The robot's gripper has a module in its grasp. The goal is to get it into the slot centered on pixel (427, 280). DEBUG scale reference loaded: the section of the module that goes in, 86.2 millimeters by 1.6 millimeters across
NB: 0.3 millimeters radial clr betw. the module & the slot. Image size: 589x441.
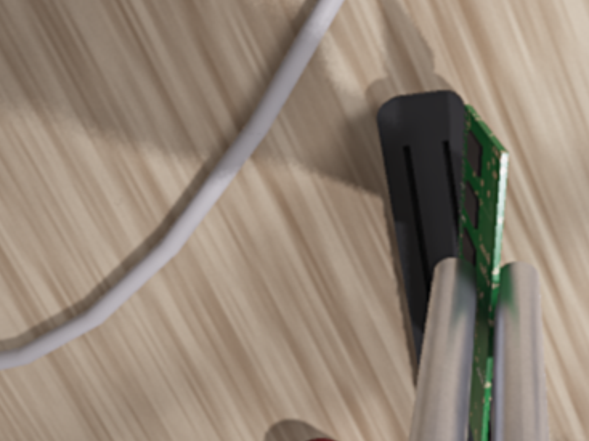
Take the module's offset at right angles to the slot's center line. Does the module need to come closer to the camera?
No.
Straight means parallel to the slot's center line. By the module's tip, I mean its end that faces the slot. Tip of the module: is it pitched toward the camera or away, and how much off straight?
Toward, 4.9°
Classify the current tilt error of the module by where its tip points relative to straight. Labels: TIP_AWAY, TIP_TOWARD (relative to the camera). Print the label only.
TIP_TOWARD
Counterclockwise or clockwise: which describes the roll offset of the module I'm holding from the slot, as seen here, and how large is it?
Clockwise, 9.7°.
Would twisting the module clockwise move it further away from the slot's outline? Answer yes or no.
Yes
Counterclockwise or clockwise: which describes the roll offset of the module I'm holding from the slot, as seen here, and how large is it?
Clockwise, 9.7°.
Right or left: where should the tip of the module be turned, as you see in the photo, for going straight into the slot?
right
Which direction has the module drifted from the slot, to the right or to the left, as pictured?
It has drifted to the right.
